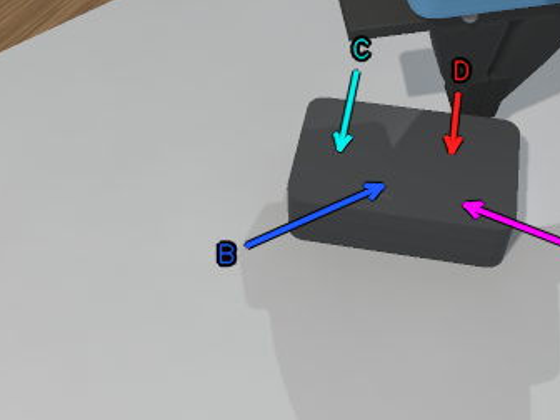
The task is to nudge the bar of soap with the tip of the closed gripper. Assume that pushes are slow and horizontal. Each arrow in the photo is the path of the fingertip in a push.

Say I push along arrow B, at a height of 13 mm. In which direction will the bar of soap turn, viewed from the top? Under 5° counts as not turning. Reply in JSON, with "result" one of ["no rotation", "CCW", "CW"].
{"result": "CW"}
